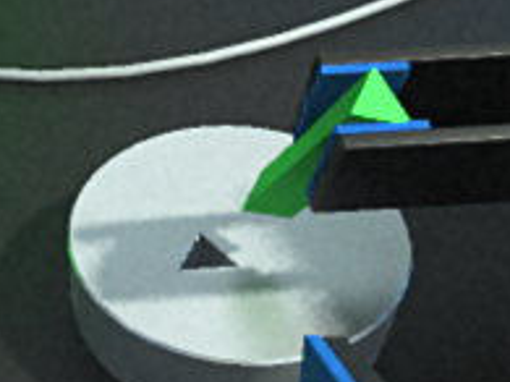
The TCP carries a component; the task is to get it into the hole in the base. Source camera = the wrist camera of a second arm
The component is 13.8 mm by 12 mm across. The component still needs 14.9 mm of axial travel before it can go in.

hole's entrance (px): (206, 255)
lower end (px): (264, 199)
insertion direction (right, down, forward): [0.04, 0.66, 0.75]
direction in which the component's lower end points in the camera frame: [-0.31, 0.34, 0.89]
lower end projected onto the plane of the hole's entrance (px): (256, 244)
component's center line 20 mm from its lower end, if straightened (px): (276, 130)
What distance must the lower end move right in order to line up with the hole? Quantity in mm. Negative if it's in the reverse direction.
-12
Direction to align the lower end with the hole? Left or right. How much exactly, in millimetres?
12 mm left
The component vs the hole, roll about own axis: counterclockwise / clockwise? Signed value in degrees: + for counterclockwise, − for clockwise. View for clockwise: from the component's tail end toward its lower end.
0.0
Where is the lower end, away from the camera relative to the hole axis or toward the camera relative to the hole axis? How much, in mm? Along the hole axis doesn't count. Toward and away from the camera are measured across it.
6 mm away
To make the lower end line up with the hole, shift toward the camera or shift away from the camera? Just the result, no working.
toward
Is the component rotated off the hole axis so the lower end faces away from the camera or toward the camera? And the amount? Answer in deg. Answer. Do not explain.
15.9° away
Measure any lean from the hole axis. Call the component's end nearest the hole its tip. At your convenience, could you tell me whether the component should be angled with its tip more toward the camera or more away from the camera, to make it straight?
Toward
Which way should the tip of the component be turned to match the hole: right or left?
Right
